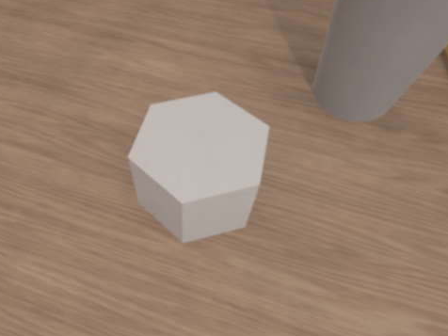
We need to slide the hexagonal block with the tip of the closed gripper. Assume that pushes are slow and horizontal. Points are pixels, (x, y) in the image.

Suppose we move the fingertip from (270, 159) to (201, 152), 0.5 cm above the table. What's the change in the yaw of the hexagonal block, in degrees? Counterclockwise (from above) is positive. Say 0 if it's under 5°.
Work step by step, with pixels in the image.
In the image, it goes mostly left.
The center of mass is at (199, 167). Projected to the push's height, it's at (198, 184).
The push's line passes above the center of mass.
Pushing left, above the center of mass, turns it counterclockwise.
Answer: 30
